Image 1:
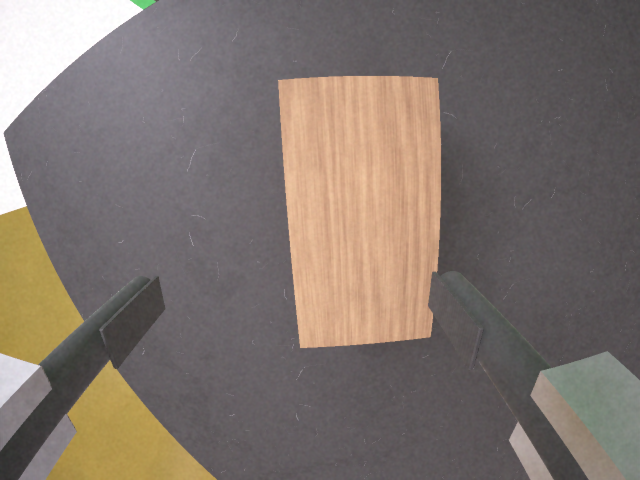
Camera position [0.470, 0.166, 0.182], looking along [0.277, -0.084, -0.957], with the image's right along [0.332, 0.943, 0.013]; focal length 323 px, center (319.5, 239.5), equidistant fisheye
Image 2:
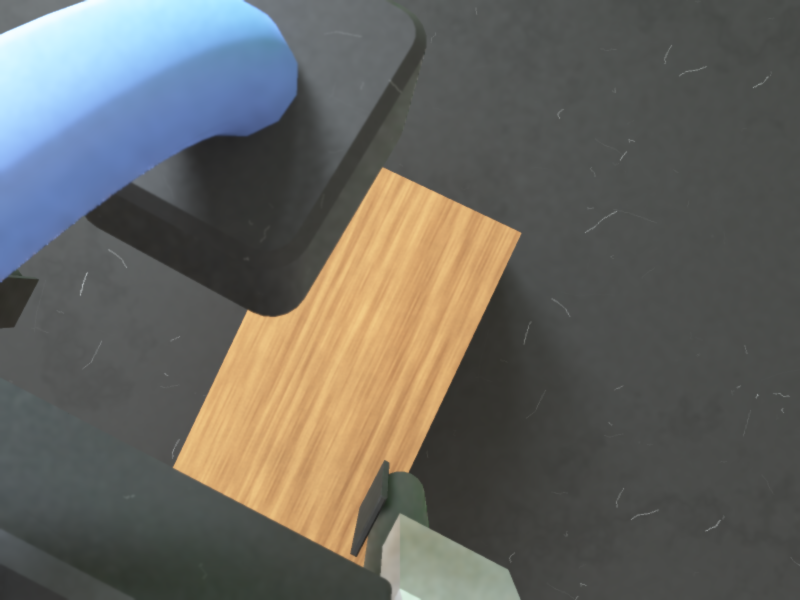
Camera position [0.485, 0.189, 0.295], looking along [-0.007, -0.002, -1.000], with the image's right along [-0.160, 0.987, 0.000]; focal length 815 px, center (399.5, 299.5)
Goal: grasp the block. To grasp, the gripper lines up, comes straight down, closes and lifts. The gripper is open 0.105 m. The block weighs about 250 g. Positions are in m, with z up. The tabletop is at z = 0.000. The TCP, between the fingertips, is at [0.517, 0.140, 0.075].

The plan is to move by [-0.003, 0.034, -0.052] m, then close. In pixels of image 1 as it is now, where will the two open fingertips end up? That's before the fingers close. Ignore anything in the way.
[257, 225] and [454, 222]

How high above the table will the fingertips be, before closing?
0.023 m

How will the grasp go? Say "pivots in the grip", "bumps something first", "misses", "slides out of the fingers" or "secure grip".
secure grip
